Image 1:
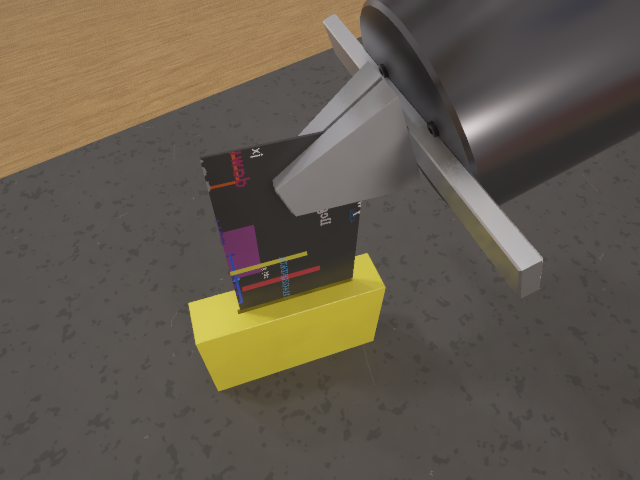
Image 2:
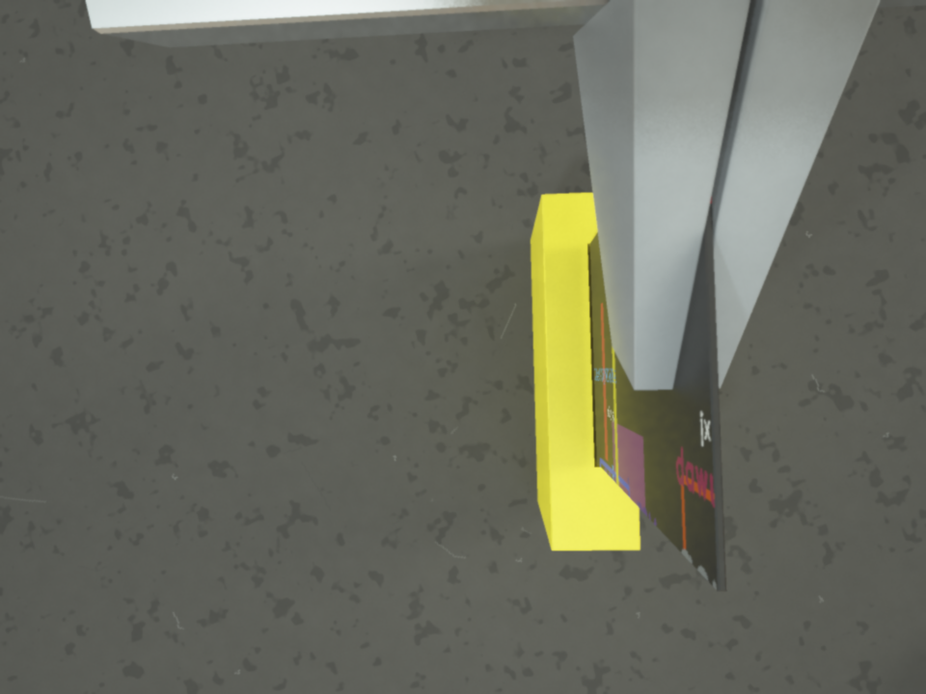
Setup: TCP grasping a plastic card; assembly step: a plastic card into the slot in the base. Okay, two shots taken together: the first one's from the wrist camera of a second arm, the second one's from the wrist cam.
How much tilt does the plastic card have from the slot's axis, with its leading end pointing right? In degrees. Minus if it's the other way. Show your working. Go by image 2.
Leading end at [595, 352]
50 mm back along its center line: [639, 345]
If it were straight, that would be at [642, 345]
The difference has a component of 3.3 px left
At about 6.19 px/mm, that's 3.3 / 6.19 = 0.5 mm
Its back end leans asin(0.5 / 50) = 1° that way, so its leading end points right
Answer: 1
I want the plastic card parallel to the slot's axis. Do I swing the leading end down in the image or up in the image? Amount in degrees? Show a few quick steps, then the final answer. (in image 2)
Leading end at [595, 352]
50 mm back along its center line: [639, 345]
If it were straight, that would be at [642, 345]
The difference has a component of 0.1 px down in the image
At about 6.09 px/mm, that's 0.1 / 6.09 = 0.0 mm
Its back end leans asin(0.0 / 50) = 0° that way
Answer: 0°
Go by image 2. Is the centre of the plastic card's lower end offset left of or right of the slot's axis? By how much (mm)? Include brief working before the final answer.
Leading end at [595, 352], slot at [595, 354]
Gap along the axis ≈ 1.0 mm
Pushed straight in, it lands at [594, 352]
Its miss has a component of 1.0 px left
Scale that way ≈ 4.1 px/mm
Offset = 1.0 / 4.1 = 0.2 mm
Answer: Left, 0.2 mm
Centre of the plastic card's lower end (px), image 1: [297, 292]
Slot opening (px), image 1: [296, 294]
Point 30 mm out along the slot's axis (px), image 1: [294, 255]
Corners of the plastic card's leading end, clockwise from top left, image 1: [242, 308], [349, 277], [350, 278], [243, 309]
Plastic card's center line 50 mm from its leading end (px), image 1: [293, 218]
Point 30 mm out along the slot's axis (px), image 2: [619, 351]
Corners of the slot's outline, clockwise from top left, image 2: [587, 243], [596, 243], [603, 467], [594, 467]
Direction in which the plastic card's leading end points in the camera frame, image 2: [0.07, 0.03, 1.00]
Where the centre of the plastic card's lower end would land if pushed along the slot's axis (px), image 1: [297, 294]
